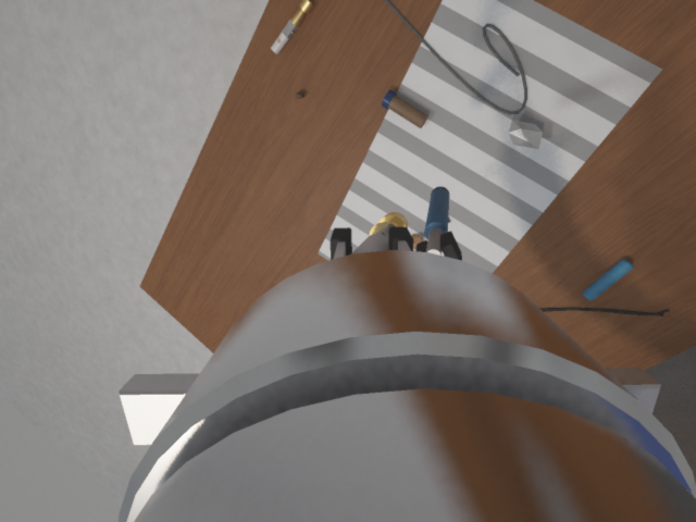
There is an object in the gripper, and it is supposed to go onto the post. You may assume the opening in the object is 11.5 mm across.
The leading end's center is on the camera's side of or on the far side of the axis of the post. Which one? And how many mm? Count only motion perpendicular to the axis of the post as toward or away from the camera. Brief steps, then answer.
Leading end at x=394, y=225, post at x=433, y=256
Gap along the axis ≈ 6.4 mm
Pushed straight on, it lands at x=395, y=221
Its miss has a component of 26.6 px towards the camera
Scale that way ≈ 1.31 px/mm
Offset = 26.6 / 1.31 = 20.3 mm
Answer: Camera's side, 20.3 mm
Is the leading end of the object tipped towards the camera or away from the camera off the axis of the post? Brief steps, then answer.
If it were straight, the object would be seen about 25° from end-on
It's seen about 13° from end-on
Its rear end leans 25 - 13 = 12° towards the camera, so its leading end points away from the camera
Answer: Away
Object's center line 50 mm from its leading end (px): x=382, y=241
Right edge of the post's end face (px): x=441, y=258
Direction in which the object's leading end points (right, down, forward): [0.23, -0.27, 0.93]
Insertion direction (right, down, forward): [0.23, -0.48, 0.85]
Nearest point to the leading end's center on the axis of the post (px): x=432, y=260
